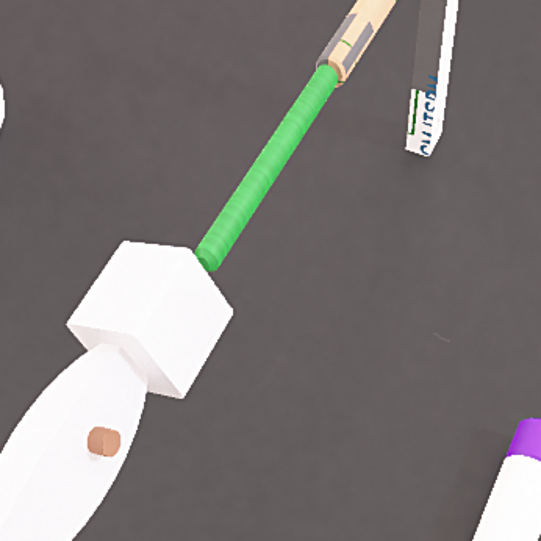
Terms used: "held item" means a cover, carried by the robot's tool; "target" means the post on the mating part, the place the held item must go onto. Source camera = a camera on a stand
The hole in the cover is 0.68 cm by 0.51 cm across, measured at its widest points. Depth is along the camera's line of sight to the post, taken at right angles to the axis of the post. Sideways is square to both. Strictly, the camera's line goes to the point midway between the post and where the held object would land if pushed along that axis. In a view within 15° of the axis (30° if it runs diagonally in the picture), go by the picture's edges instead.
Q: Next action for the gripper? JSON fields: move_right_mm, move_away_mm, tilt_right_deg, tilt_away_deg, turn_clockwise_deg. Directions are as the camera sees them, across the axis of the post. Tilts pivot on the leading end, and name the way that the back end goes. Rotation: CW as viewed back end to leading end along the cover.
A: {"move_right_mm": 2.4, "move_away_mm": 3.5, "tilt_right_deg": -1, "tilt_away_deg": -4, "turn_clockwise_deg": 24}

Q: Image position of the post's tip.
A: (203, 264)

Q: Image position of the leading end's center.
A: (178, 276)

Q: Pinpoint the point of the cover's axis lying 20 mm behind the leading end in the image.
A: (118, 371)

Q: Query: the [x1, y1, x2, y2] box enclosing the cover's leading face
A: [120, 239, 236, 313]

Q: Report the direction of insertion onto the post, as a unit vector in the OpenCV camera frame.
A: [0.44, -0.67, 0.60]

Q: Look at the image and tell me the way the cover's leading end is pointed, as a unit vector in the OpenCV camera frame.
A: [0.44, -0.71, 0.54]

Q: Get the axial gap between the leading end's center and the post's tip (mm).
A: 6.9

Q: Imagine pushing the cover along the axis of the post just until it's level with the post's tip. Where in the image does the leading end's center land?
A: (197, 248)

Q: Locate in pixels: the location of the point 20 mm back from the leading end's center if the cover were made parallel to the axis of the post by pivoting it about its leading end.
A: (118, 366)

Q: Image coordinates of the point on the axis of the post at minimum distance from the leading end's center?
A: (184, 292)
